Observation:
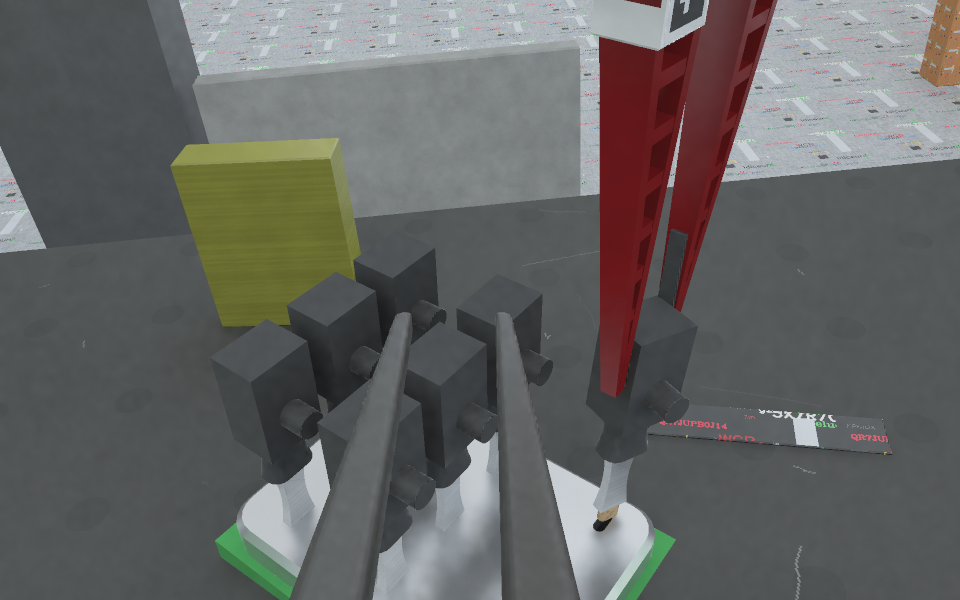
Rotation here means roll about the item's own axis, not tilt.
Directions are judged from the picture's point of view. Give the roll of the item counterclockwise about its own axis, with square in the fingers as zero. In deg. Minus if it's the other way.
-22
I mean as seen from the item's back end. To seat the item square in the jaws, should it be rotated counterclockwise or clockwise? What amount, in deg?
22° counterclockwise
